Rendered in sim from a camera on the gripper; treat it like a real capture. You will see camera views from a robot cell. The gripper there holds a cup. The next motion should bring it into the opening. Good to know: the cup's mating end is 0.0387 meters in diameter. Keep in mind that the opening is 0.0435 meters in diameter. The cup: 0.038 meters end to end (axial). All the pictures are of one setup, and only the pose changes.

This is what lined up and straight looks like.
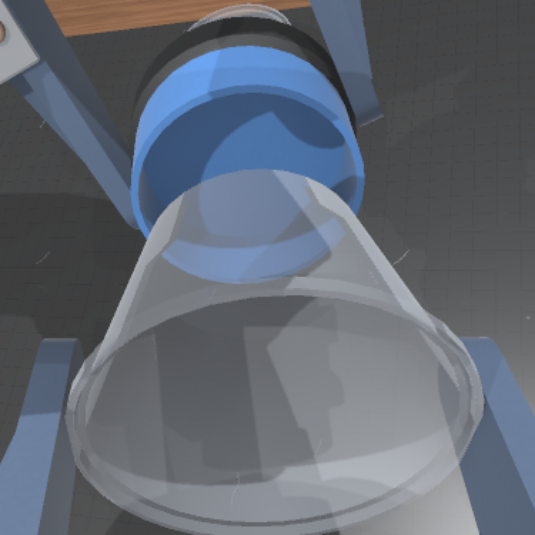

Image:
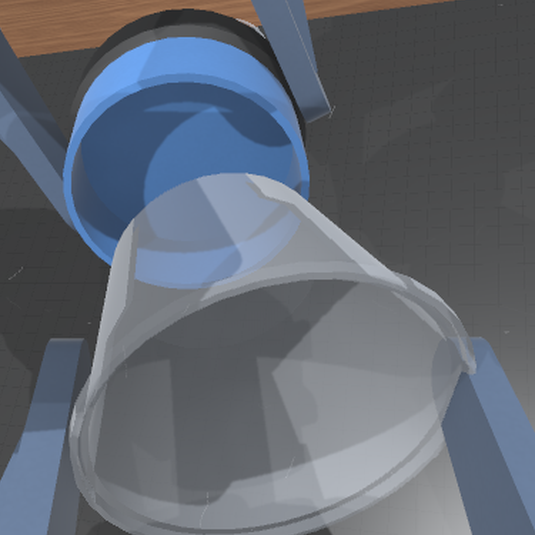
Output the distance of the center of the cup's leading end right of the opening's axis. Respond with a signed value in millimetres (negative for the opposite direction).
6
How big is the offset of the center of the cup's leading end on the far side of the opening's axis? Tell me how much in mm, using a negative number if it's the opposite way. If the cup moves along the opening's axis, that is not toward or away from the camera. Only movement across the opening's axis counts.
6
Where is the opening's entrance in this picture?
(186, 194)
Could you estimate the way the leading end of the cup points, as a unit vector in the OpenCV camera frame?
[-0.19, -0.67, 0.72]

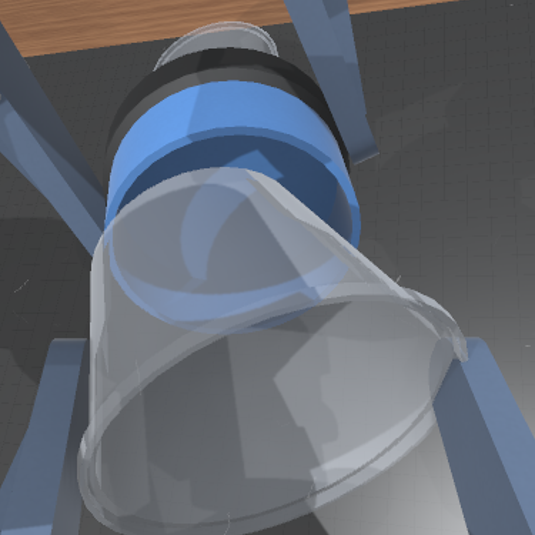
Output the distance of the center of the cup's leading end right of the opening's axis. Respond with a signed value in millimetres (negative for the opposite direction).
-6
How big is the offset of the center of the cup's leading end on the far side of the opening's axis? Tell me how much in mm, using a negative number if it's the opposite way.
-1
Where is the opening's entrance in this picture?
(232, 244)
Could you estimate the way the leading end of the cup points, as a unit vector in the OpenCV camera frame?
[-0.29, -0.73, 0.62]

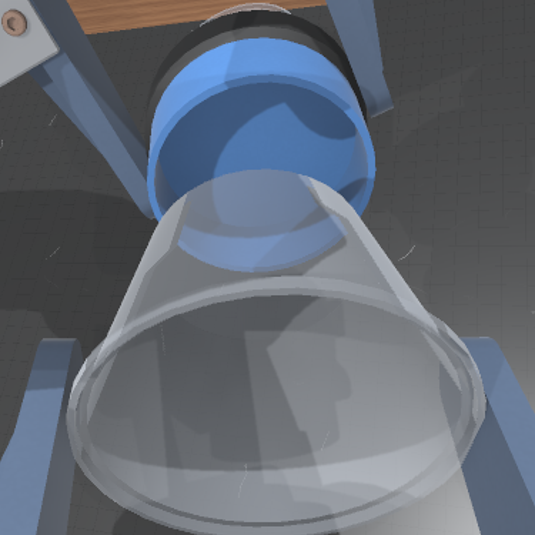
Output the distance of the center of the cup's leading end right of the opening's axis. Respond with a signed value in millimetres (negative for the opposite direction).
-2
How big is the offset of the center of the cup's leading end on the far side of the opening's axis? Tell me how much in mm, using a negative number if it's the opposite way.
0
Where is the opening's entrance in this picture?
(260, 185)
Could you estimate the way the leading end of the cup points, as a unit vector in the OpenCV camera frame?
[0.01, -0.71, 0.70]

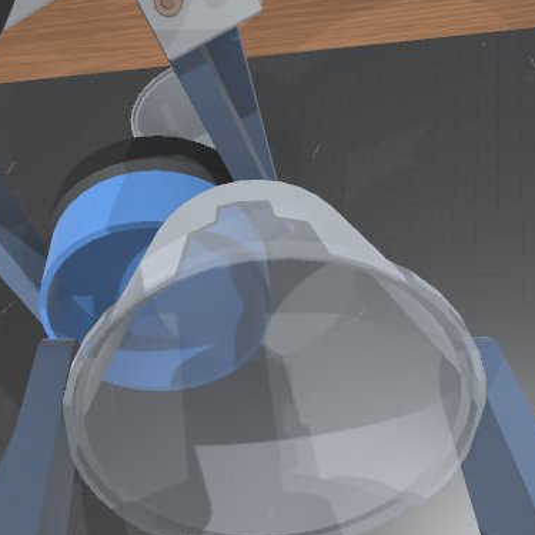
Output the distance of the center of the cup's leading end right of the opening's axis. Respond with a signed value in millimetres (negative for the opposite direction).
18
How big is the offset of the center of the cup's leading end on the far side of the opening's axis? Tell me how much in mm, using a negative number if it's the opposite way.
-13
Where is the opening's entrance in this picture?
(156, 316)
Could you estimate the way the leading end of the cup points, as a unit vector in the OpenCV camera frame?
[-0.01, -0.60, 0.80]

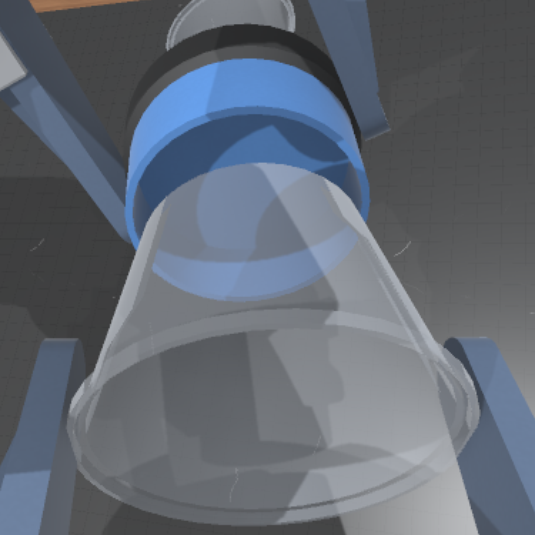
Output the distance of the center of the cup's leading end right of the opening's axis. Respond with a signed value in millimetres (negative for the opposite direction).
0
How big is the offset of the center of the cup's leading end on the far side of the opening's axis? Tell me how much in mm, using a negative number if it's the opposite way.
-3
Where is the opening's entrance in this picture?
(246, 216)
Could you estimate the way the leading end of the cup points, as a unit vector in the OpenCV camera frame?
[-0.02, -0.79, 0.61]
